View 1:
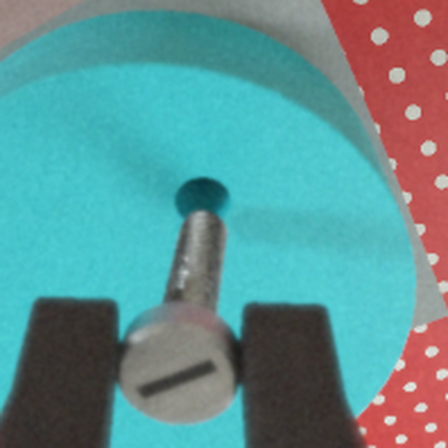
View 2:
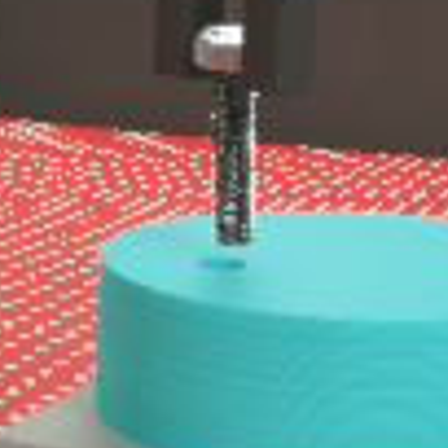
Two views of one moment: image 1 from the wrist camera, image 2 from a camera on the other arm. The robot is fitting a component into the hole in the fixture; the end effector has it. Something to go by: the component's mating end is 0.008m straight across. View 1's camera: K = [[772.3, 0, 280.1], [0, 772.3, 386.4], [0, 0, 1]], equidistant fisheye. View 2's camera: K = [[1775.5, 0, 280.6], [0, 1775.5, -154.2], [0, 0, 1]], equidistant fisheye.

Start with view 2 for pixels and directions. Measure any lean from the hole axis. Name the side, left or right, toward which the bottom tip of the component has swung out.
right
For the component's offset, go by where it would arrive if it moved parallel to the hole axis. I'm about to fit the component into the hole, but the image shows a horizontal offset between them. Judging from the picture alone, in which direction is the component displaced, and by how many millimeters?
Right, 2 mm.
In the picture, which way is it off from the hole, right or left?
right
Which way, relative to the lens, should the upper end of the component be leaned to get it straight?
Away from the lens
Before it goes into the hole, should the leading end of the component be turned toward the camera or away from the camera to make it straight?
toward
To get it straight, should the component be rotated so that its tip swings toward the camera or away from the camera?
Toward the camera
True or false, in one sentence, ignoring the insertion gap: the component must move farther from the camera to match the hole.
False, it must not move farther from the camera.
